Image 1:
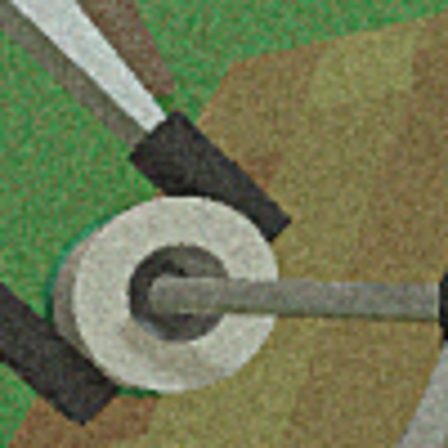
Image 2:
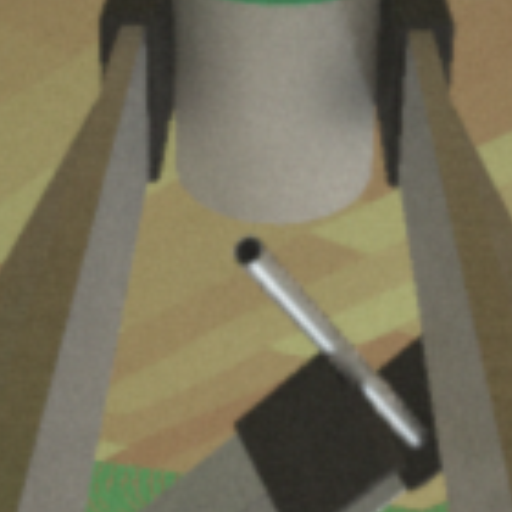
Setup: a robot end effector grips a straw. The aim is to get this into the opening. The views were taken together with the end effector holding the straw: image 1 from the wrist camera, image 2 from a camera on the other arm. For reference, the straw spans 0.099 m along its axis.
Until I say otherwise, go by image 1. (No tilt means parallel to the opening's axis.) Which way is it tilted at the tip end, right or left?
left
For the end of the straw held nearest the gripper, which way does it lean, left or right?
right
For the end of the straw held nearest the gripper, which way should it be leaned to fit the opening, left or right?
left
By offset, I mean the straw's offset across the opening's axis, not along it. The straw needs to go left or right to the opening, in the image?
Right
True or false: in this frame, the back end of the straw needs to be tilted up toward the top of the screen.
True
